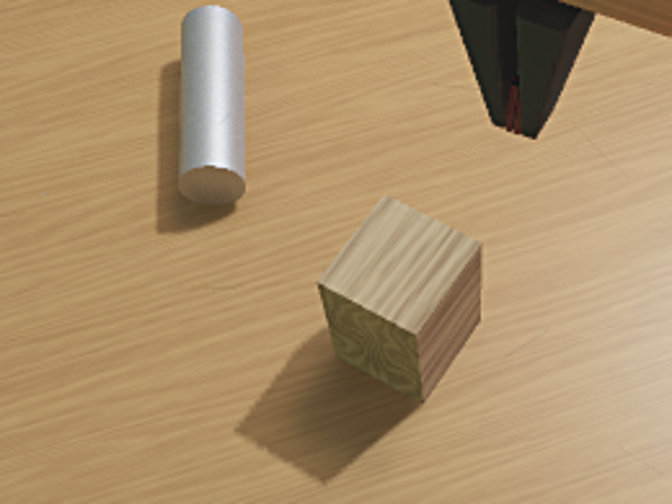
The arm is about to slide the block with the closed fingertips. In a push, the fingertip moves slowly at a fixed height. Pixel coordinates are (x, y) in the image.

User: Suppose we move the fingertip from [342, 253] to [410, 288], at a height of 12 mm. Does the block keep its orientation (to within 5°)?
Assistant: No.
